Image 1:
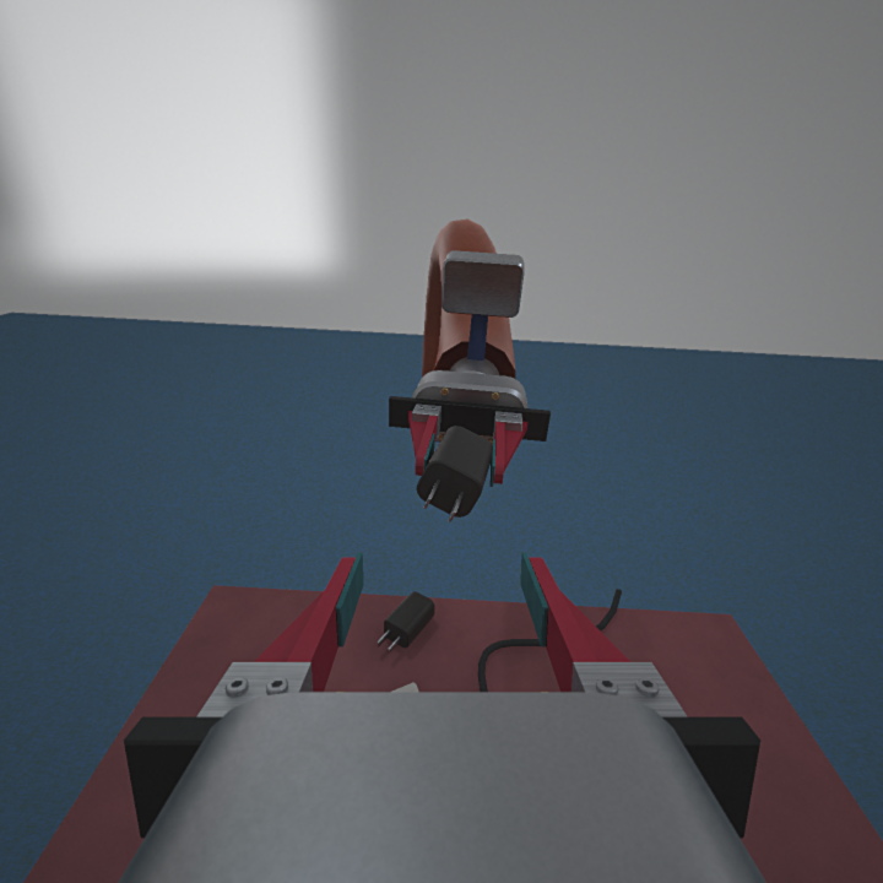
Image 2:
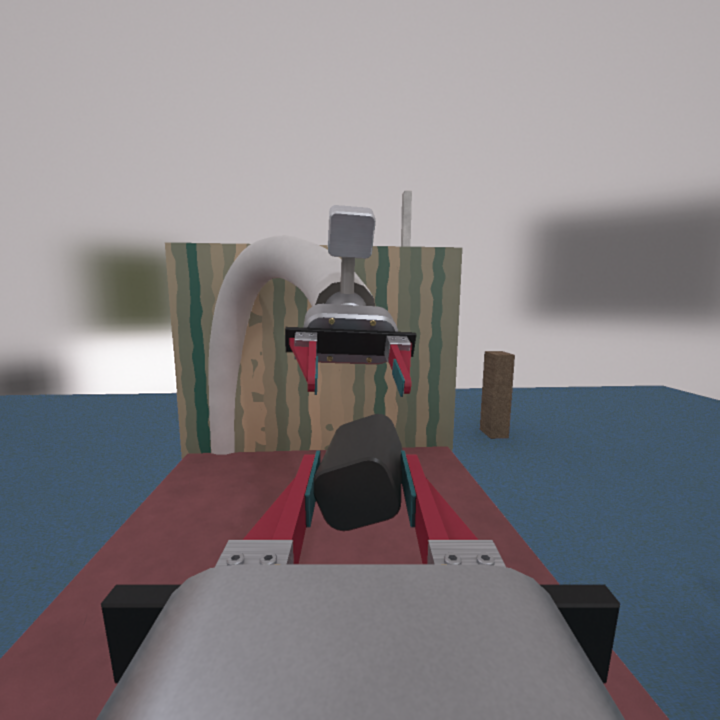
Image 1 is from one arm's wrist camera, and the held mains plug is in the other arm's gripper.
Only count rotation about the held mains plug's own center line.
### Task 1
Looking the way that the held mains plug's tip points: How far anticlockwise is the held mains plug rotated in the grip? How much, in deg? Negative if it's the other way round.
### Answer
+21
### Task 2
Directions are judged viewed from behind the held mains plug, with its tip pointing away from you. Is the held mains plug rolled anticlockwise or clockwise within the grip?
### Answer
Anticlockwise
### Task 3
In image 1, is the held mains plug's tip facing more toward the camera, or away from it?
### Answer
Toward
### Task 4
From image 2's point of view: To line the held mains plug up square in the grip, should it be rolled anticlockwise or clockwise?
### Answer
Clockwise
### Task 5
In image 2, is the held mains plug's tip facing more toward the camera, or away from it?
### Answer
Away
